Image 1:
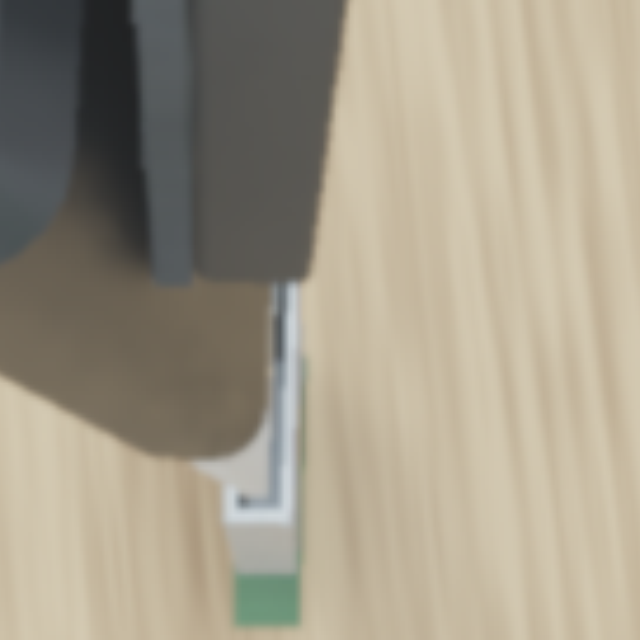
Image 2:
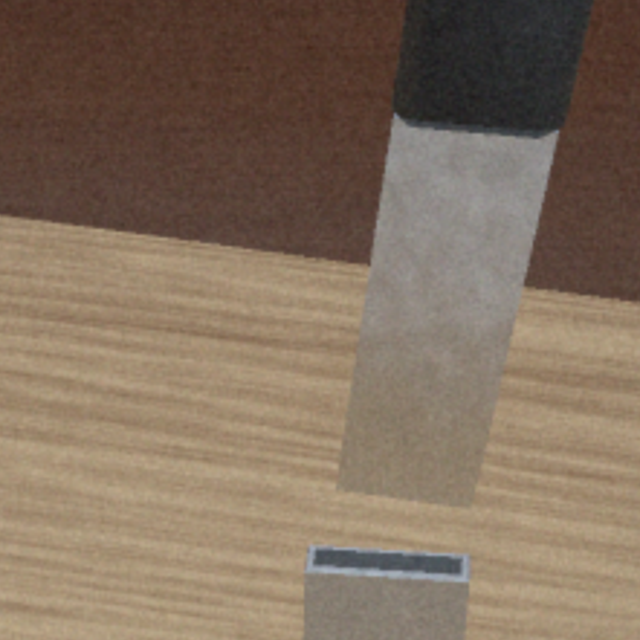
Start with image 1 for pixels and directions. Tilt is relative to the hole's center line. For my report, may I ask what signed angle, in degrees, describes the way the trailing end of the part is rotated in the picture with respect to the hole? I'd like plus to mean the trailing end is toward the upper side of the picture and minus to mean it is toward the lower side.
-6°

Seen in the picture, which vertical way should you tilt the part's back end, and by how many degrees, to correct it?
Up, 6°

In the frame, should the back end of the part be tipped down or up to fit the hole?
up

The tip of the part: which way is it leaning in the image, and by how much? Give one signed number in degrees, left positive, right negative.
-3°

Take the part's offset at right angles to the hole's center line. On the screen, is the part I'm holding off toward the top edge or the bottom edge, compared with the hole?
bottom

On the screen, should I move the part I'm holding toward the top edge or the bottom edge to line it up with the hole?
top

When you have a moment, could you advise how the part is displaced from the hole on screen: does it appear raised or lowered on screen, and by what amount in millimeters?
Lowered, 1.9 mm
